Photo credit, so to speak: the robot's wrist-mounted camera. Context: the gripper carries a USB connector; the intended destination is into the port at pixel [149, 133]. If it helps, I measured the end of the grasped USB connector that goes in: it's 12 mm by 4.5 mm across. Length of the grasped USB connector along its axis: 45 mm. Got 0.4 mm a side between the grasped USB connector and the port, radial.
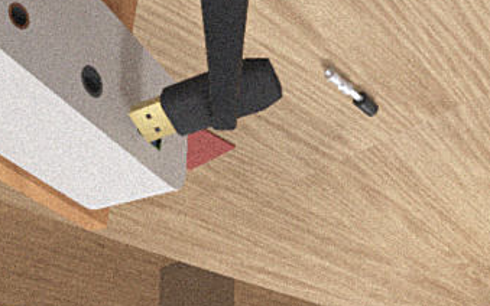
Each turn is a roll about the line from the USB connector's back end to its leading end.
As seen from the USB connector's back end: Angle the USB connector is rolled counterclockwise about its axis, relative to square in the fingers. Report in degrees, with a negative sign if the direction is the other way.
-21
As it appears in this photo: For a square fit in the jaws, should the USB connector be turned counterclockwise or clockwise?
Counterclockwise
